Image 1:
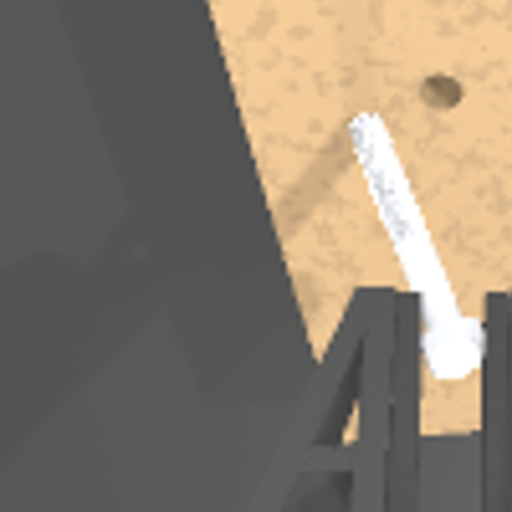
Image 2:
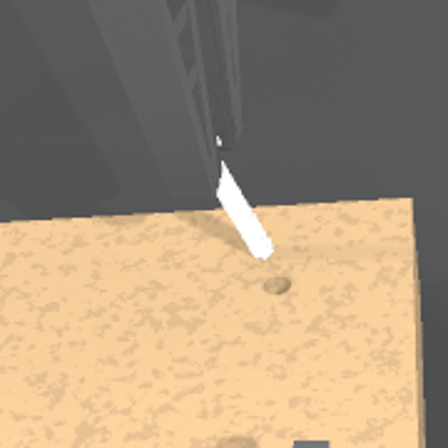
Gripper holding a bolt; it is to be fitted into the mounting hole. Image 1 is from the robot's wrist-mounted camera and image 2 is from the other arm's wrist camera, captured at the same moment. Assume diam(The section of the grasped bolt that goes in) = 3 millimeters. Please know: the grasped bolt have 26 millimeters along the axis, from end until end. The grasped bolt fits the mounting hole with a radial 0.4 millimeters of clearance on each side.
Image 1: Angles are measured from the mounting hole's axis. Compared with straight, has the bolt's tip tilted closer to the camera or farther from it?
Closer to the camera.
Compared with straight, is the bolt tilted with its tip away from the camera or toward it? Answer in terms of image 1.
It's tilted with its tip toward the camera.
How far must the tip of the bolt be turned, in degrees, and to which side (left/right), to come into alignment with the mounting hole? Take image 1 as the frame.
19 degrees, right
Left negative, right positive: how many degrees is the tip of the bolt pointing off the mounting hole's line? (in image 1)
-19°
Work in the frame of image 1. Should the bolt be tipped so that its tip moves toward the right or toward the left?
Its tip should move toward the right.
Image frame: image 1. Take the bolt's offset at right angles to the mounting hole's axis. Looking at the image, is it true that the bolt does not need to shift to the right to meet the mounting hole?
No
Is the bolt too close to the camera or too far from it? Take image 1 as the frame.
Too far
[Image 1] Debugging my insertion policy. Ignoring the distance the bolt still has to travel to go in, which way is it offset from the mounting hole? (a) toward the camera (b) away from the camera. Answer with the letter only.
b
